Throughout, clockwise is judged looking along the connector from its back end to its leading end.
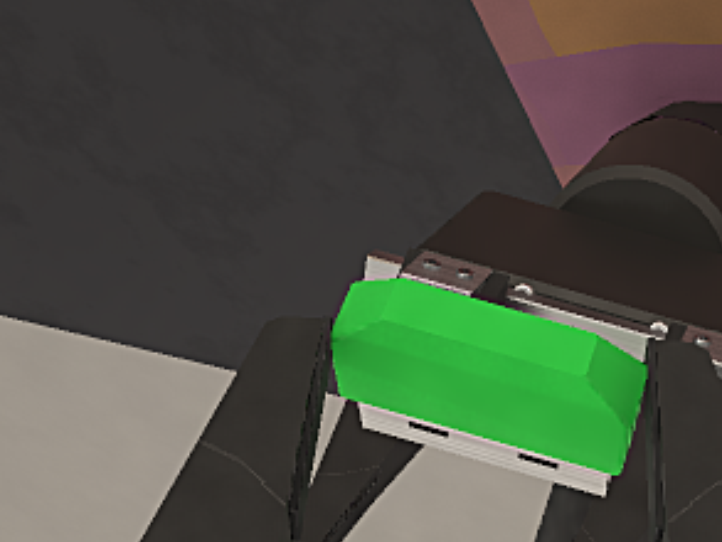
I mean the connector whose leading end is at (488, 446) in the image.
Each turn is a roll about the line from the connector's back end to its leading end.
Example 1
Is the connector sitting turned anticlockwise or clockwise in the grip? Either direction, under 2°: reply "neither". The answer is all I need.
Clockwise

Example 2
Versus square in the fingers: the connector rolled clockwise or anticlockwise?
Clockwise

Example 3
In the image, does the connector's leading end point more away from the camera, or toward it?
Away
